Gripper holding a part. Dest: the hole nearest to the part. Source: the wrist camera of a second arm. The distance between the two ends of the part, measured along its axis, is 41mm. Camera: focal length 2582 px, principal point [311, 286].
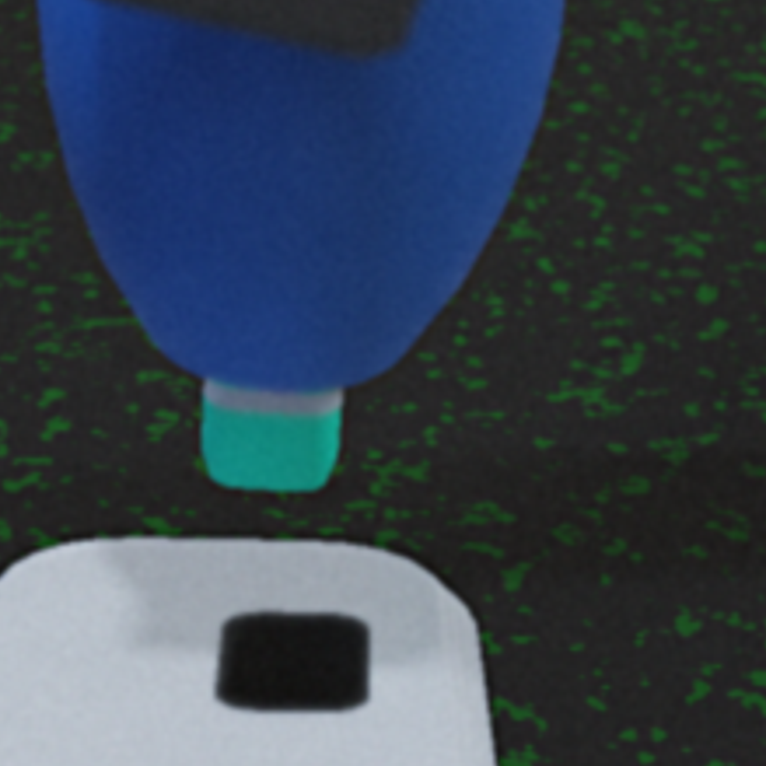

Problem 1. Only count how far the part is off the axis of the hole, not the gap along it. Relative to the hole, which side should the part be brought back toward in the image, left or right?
Right
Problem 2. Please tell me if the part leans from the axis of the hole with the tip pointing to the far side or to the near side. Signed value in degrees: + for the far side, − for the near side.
9.0
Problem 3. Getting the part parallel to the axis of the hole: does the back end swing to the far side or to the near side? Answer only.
Far side
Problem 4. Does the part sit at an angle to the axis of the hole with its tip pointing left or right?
Left
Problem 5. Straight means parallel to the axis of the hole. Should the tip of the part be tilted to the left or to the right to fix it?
The tip should be tilted to the right.
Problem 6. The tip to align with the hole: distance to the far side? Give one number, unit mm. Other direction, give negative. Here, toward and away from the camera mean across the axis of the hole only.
-4.0
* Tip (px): [270, 440]
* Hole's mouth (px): [293, 659]
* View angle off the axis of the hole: 67.8°
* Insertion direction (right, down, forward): [-0.02, 0.97, 0.24]
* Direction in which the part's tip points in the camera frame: [-0.07, 0.92, 0.39]
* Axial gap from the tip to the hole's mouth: 9.5 mm
